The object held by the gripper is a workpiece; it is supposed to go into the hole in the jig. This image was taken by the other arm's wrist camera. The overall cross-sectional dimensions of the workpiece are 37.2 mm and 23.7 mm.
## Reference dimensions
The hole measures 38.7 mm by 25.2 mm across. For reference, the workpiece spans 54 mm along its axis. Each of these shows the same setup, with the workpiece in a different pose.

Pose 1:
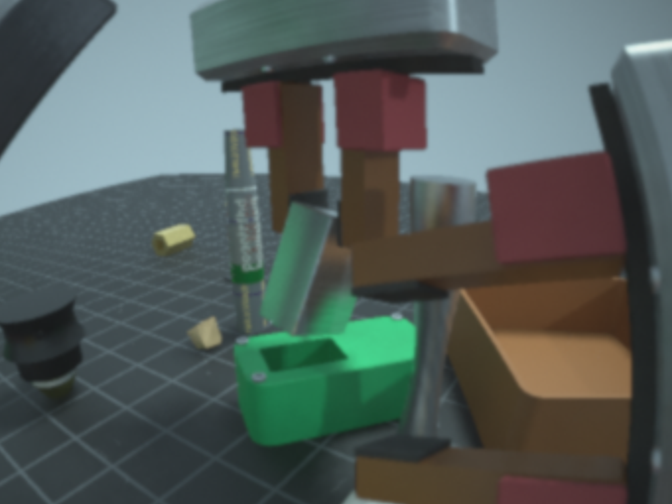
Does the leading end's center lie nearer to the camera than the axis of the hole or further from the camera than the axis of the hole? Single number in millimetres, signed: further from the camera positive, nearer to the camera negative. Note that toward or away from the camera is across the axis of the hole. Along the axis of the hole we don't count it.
0.0

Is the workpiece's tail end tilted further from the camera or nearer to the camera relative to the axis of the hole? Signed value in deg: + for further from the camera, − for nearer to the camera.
6

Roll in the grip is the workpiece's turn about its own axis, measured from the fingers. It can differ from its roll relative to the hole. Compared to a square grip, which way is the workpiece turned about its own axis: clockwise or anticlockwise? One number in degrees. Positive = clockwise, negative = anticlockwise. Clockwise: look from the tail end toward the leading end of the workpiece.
-1
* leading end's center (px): (302, 324)
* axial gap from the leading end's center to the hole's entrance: 15.3 mm

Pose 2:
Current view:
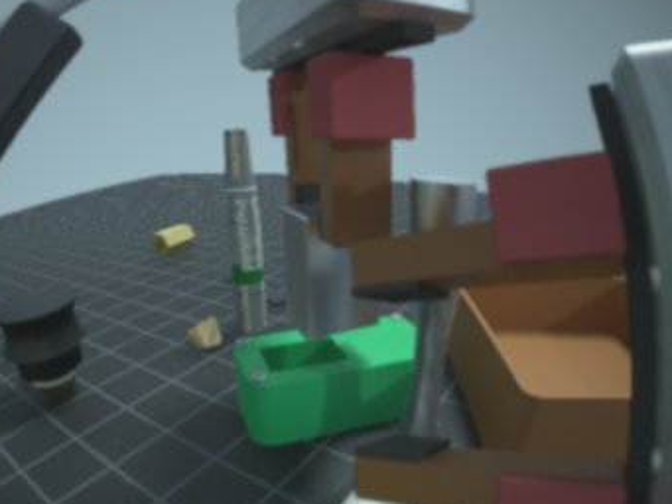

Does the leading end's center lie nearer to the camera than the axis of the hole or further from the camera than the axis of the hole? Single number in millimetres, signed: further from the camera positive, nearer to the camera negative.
-1.3

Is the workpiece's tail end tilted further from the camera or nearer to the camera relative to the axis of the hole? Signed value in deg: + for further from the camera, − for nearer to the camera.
-3

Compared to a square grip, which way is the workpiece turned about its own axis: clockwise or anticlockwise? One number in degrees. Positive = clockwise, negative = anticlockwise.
-6
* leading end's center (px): (332, 322)
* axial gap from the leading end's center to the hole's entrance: 17.2 mm

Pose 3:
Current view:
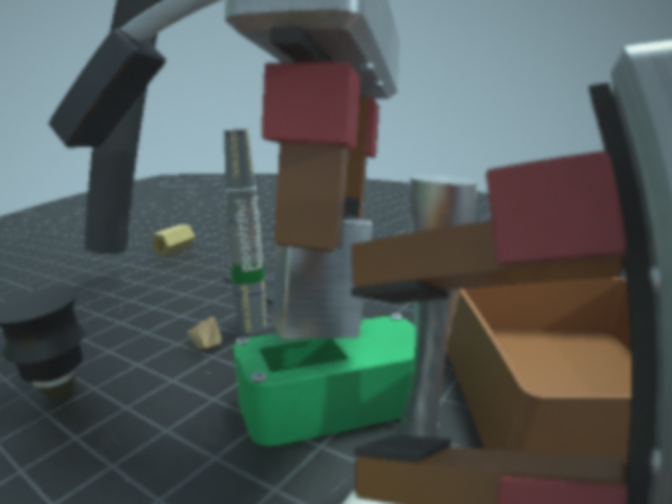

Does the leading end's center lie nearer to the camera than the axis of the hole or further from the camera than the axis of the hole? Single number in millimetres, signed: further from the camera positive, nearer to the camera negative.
1.3

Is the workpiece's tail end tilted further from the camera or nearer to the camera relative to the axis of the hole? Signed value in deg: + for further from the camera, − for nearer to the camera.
6

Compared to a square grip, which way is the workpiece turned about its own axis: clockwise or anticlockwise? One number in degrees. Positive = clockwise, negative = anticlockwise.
-31
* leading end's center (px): (314, 330)
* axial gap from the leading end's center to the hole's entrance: 11.7 mm

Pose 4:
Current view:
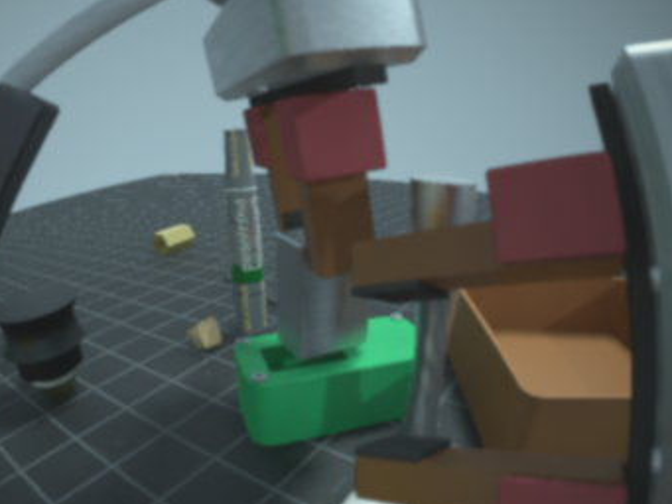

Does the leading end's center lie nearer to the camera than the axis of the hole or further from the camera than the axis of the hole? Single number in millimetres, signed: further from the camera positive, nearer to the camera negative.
3.1

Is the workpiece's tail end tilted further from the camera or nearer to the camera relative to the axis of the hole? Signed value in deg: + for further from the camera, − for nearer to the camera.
-2

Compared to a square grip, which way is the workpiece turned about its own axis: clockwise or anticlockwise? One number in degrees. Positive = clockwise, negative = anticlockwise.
-11
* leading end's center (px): (322, 341)
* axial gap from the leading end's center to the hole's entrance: 4.8 mm

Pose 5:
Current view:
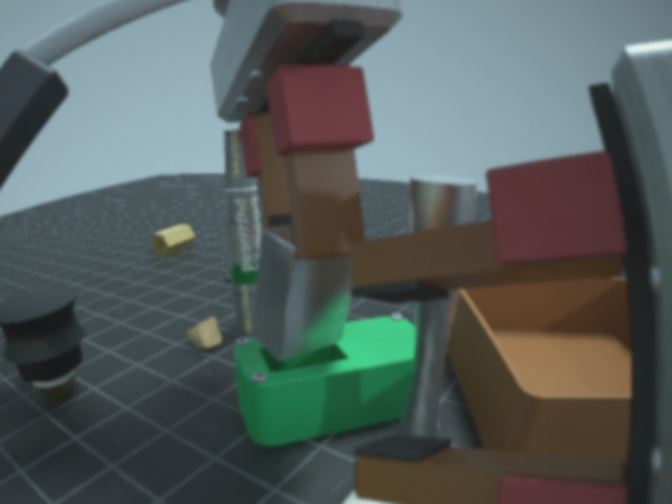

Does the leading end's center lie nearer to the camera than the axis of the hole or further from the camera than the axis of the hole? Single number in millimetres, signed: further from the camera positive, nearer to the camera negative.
0.4

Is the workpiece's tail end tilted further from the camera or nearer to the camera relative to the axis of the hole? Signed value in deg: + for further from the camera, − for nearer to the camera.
-7

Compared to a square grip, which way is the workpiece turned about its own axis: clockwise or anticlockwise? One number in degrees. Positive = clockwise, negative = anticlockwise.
-22
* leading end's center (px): (297, 338)
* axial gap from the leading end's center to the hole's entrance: 7.8 mm
